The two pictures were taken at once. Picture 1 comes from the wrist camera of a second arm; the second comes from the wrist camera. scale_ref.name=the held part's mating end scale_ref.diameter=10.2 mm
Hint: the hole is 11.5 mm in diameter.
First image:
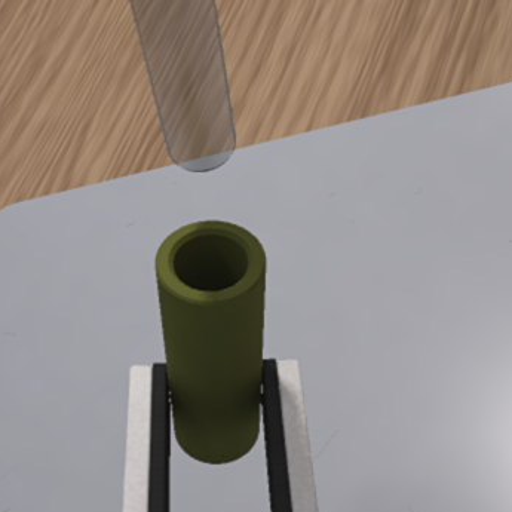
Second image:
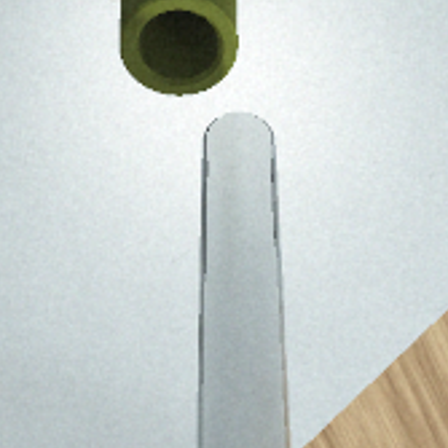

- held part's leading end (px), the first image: (202, 147)
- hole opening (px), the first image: (210, 259)
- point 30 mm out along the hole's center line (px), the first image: (204, 97)
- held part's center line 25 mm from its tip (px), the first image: (174, 8)
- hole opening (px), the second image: (178, 48)
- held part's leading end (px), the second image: (238, 141)
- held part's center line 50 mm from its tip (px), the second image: (242, 355)
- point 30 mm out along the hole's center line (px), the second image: (177, 185)
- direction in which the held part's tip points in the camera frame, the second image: [0.01, -0.66, 0.75]
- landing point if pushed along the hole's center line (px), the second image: (237, 86)
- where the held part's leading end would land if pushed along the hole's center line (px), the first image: (205, 208)
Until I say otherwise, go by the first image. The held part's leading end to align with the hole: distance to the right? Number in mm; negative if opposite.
0.5
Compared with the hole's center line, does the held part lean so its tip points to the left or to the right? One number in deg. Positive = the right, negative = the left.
6.2
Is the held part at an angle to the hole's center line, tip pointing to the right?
yes
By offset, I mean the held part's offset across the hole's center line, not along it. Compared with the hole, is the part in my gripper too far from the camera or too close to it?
It's too far from the camera.
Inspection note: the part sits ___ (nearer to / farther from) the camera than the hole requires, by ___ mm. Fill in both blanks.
Farther from, 10.6 mm
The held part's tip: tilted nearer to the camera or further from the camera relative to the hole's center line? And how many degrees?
further, 6.3°
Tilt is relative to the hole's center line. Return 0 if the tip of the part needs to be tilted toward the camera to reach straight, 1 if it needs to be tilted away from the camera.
0
